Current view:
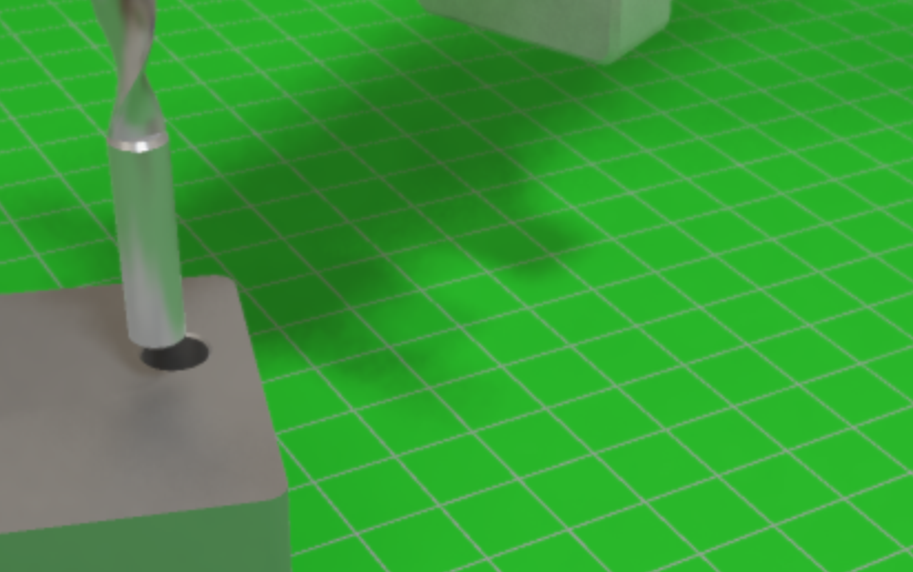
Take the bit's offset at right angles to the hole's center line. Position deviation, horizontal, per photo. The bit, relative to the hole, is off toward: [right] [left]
Left

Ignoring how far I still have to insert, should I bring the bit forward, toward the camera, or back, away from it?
I should bring it back.

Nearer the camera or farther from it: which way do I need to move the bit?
Farther from it.
